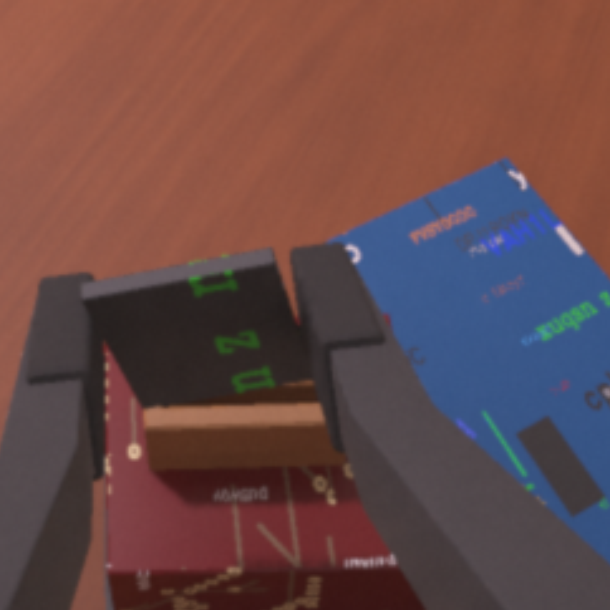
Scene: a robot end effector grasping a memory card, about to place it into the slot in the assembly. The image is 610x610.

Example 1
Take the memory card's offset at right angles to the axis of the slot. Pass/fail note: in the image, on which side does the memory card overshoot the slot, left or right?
Left
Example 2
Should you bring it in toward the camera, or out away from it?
Out away from it
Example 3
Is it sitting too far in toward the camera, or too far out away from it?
Too far in toward the camera
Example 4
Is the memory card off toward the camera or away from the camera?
toward the camera
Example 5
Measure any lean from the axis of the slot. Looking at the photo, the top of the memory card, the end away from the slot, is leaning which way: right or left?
left
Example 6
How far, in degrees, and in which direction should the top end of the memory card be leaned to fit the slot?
10.6° to the right
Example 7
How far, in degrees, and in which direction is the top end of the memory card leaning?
10.6° to the left
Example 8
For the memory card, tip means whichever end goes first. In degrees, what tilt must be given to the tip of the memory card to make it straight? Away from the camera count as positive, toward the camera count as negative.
-3.5°
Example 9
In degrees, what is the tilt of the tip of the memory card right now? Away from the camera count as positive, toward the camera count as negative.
+3.5°
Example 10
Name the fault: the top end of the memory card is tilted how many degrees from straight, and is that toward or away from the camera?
3.5 degrees toward the camera
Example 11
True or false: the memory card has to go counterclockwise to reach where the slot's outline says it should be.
False.
